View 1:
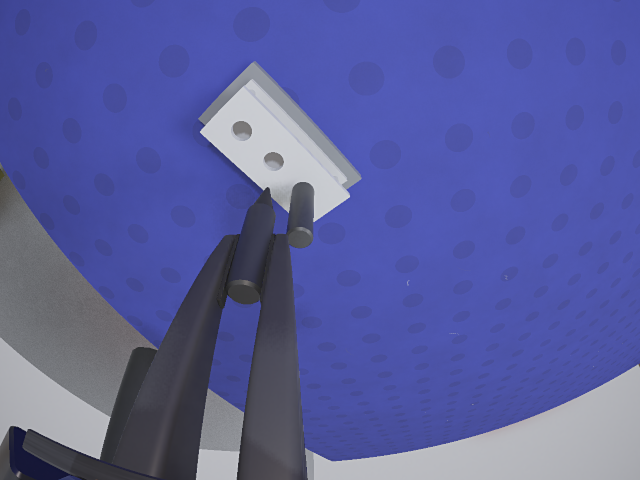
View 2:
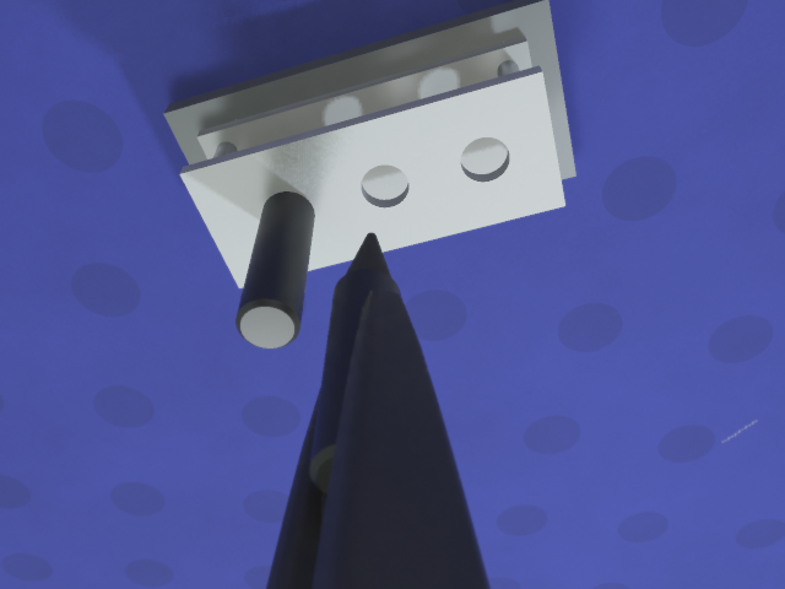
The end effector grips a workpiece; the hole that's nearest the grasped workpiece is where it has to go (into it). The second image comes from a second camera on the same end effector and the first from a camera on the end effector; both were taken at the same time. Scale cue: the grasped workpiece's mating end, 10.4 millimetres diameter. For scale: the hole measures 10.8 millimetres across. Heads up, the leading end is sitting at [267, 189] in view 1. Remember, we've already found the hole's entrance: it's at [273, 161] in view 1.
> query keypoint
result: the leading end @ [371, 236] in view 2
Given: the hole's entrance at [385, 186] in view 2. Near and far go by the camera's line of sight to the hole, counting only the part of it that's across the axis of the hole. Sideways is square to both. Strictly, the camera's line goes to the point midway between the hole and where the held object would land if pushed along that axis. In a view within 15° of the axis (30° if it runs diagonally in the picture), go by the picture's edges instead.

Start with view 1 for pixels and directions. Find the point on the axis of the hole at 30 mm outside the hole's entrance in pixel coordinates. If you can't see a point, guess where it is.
[264, 191]
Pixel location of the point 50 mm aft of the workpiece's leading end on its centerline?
[248, 269]
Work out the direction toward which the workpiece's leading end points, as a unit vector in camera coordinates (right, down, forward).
[-0.03, -0.66, 0.75]
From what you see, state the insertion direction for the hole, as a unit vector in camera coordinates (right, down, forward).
[-0.03, -0.64, 0.77]
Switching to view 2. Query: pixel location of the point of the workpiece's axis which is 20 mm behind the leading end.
[367, 296]
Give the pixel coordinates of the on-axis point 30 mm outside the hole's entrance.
[386, 262]
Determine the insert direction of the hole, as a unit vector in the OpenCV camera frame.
[-0.02, -0.60, 0.80]
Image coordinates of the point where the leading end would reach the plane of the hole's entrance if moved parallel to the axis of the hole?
[372, 181]
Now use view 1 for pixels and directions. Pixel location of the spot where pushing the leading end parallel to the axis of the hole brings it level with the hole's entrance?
[273, 167]
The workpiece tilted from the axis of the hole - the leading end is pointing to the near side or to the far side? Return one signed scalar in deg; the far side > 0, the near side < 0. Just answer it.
-1.9
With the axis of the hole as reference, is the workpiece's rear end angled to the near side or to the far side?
far side
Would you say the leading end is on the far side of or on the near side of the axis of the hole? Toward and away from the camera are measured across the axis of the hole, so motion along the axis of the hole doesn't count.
far side
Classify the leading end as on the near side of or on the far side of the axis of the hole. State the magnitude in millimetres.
far side, 3.0 mm
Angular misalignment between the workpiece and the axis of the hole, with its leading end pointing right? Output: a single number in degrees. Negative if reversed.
-0.6
